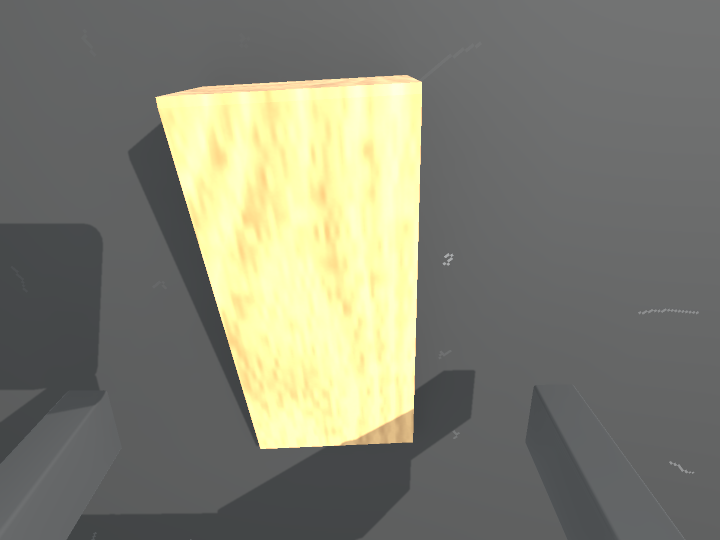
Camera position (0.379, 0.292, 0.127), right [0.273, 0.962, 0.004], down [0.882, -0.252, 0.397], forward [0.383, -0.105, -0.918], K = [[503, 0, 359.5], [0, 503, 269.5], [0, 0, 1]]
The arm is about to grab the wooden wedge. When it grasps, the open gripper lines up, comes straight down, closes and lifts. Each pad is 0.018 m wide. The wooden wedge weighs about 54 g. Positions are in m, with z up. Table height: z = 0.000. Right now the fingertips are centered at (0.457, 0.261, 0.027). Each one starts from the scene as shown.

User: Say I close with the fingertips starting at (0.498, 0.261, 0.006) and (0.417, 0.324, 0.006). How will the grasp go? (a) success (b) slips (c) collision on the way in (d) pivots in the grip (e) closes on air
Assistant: b

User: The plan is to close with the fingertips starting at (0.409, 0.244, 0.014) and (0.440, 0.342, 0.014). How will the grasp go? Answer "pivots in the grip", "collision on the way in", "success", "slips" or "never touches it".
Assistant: success

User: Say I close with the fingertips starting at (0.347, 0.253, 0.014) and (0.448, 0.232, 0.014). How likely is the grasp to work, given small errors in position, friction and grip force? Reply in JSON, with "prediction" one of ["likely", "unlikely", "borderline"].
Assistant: {"prediction": "unlikely"}

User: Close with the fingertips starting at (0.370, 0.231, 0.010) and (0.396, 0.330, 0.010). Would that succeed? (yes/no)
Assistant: yes

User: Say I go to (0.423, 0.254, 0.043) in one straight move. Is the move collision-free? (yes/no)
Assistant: yes

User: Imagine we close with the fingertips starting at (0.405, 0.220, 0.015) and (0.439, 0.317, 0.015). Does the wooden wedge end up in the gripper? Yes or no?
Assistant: Yes

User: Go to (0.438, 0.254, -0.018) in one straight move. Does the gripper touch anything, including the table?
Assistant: Yes.

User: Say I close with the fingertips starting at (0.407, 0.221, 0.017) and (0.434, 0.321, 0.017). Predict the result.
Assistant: It's held firmly, and lifts cleanly.

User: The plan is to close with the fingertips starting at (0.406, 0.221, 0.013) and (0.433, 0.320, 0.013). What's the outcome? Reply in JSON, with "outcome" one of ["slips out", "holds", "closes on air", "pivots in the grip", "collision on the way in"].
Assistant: {"outcome": "holds"}

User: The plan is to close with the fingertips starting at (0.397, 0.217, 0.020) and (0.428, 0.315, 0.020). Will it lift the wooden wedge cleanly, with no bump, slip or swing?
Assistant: Yes
